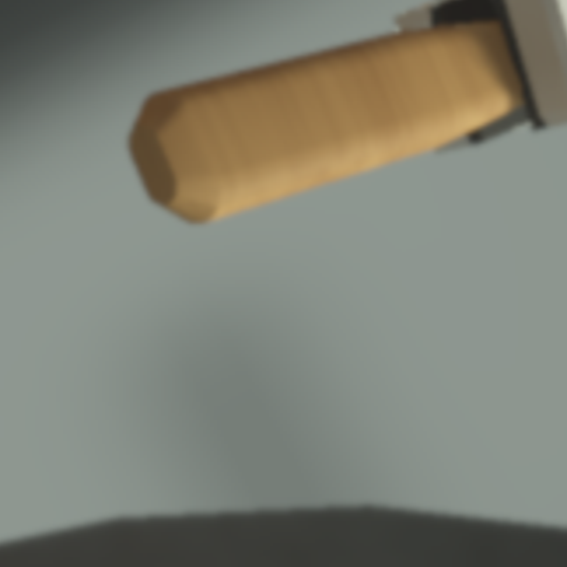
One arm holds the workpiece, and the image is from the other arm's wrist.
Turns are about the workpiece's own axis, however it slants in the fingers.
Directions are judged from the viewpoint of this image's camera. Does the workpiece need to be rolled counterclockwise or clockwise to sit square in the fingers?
Clockwise
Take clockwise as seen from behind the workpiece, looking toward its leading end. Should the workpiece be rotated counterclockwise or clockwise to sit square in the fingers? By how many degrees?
Counterclockwise, 11°
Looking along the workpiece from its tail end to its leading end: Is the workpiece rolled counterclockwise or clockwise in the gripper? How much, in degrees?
Clockwise, 11°
